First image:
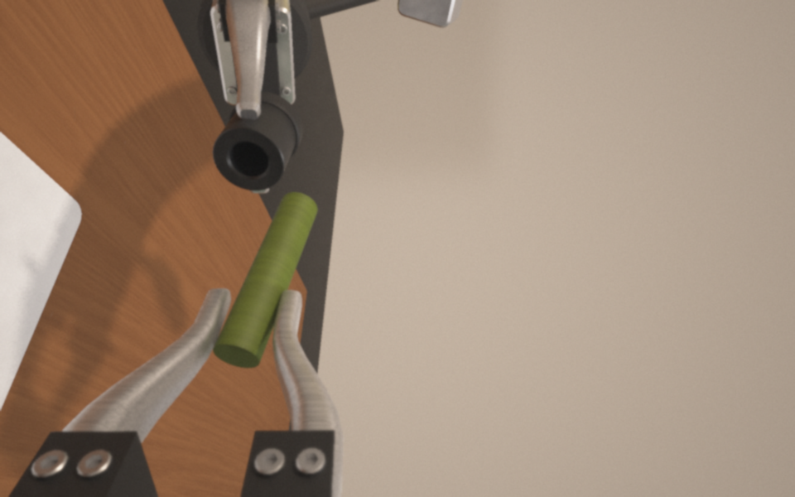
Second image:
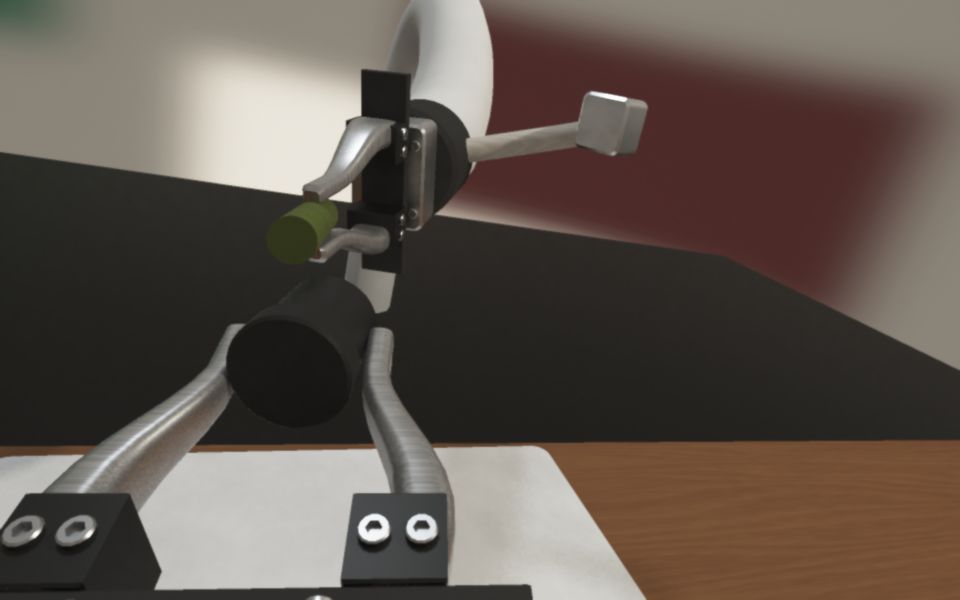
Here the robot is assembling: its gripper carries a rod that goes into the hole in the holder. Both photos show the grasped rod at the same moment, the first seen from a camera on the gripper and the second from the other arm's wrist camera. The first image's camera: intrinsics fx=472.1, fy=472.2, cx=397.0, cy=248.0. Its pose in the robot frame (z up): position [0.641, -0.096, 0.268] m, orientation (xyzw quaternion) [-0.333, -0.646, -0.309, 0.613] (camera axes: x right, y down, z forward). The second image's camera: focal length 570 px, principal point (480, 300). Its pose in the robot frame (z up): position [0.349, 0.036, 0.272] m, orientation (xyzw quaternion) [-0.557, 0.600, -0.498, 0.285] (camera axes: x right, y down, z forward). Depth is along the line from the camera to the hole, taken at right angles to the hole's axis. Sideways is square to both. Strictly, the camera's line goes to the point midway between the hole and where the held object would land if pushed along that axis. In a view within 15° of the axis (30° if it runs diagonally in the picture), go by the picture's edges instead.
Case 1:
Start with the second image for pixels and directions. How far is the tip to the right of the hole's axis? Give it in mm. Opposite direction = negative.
-12.0
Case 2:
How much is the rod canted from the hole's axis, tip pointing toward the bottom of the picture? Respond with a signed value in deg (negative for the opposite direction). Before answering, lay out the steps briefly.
Tip at (292, 240)
50 mm back along its center line: (314, 219)
If it were straight, that would be at (340, 205)
The difference has a component of 13.6 px toward the bottom of the picture
At about 2.63 px/mm, that's 13.6 / 2.63 = 5.2 mm
Its tail end leans asin(5.2 / 50) = 6° that way, so its tip points toward the top of the picture
Answer: -6
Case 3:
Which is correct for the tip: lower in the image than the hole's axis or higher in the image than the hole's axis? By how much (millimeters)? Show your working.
Tip at (292, 240), hole at (330, 320)
Gap along the axis ≈ 8.0 mm
Pushed straight in, it lands at (281, 247)
Its miss has a component of 71.9 px toward the top of the picture
Scale that way ≈ 3.3 px/mm
Offset = 71.9 / 3.3 = 21.8 mm
Answer: 21.8 mm higher
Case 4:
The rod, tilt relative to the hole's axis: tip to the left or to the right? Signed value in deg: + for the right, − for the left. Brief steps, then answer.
Tip at (292, 240)
50 mm back along its center line: (314, 219)
If it were straight, that would be at (340, 205)
The difference has a component of 26.7 px to the left
At about 2.6 px/mm, that's 26.7 / 2.6 = 10.3 mm
Its tail end leans asin(10.3 / 50) = 12° that way, so its tip points to the right
Answer: +12
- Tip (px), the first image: (299, 206)
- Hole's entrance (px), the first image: (248, 160)
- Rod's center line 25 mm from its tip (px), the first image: (279, 253)
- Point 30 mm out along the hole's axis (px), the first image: (225, 202)
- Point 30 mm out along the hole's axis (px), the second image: (357, 285)
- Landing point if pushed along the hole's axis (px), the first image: (303, 195)
